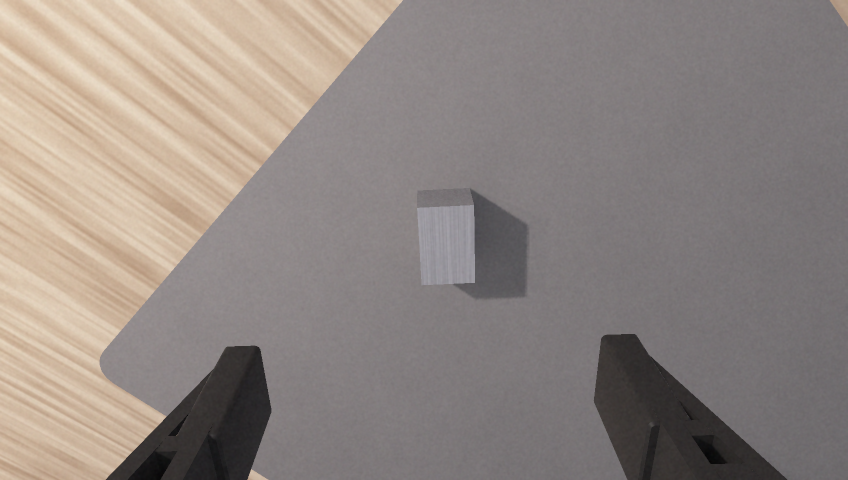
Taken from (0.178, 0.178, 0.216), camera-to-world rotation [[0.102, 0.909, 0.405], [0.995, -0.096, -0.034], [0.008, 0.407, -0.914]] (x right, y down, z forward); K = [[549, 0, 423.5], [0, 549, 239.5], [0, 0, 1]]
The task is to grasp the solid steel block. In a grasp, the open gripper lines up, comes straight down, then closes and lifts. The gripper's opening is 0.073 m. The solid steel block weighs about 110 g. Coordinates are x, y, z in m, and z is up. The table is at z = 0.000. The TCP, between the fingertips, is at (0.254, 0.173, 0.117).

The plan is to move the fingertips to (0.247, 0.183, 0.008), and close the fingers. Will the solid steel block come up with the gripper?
Yes.

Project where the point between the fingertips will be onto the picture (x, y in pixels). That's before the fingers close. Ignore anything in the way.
(449, 186)
